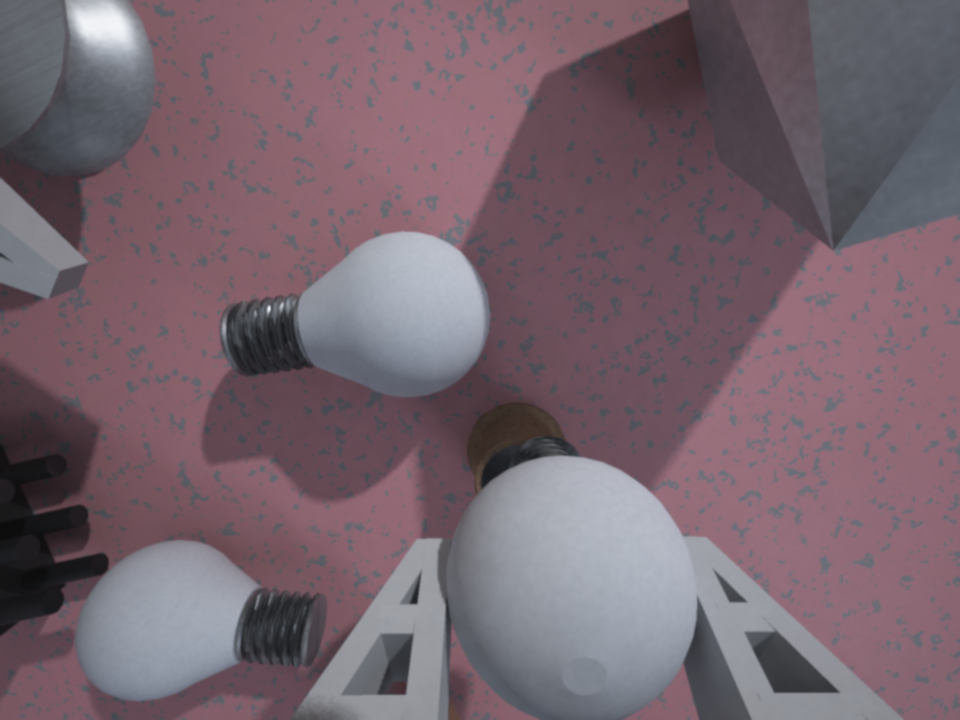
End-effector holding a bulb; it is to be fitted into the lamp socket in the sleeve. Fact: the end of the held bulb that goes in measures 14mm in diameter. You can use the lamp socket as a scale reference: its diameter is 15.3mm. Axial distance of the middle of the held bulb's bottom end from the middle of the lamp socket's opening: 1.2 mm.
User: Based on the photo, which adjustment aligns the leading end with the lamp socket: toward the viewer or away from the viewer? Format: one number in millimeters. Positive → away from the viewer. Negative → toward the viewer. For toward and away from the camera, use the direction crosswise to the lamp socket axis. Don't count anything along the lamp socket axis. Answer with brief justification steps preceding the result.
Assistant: Leading end at [546, 469], lamp socket at [521, 483]
Gap along the axis ≈ 1.2 mm
Pushed straight in, it lands at [545, 466]
Its miss has a component of 11.8 px toward the viewer
Scale that way ≈ 4.99 px/mm
Offset = 11.8 / 4.99 = 2.4 mm
=> 2.4

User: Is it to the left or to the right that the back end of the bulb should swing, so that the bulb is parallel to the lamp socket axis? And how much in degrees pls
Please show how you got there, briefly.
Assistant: Leading end at [546, 469]
30 mm back along its center line: [565, 571]
If it were straight, that would be at [573, 571]
The difference has a component of 8.4 px to the left
At about 8.1 px/mm, that's 8.4 / 8.1 = 1.0 mm
Its back end leans asin(1.0 / 30) = 2° that way, so its leading end points to the right
=> right, 2°
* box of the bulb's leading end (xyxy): [509, 434, 583, 503]
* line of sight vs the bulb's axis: 25°
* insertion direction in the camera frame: [0.02, -0.20, 0.98]
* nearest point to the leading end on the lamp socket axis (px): [521, 486]
